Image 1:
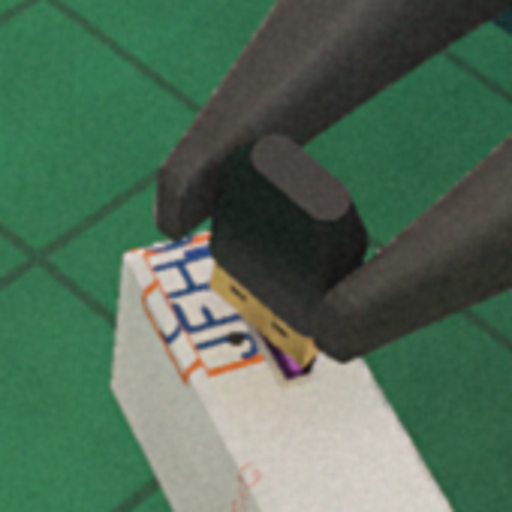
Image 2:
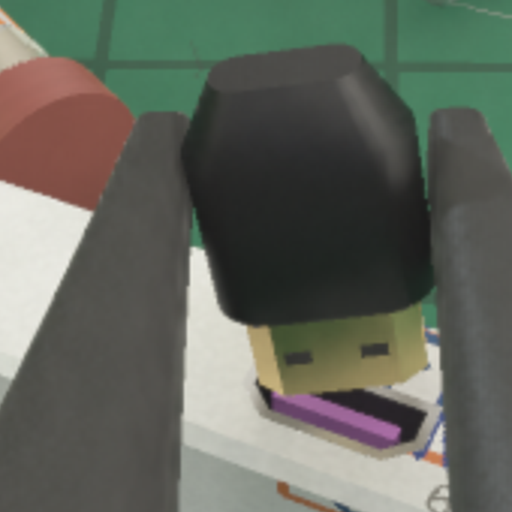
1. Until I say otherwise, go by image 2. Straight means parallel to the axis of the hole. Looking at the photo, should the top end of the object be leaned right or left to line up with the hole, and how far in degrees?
Right, 8°

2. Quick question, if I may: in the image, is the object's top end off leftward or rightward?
It is off 8° leftward.

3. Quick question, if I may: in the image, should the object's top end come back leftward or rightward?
It should come back 8° rightward.

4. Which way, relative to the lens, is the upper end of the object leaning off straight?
Away from the lens

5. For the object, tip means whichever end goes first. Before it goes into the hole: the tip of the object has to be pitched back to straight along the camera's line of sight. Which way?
Away from the lens

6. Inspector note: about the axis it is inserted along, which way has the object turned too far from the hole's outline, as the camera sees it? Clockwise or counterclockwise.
counterclockwise

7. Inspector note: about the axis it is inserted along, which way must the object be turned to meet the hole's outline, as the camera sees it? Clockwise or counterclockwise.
clockwise

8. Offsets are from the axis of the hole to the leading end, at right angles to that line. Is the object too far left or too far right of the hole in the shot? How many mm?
Right, 0.6 mm

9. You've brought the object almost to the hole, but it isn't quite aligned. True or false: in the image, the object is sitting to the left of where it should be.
False

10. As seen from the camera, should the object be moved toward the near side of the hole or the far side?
near

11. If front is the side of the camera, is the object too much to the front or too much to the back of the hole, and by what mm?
Too much to the back, 1.5 mm.

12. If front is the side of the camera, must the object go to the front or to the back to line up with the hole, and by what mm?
To the front, 1.5 mm.
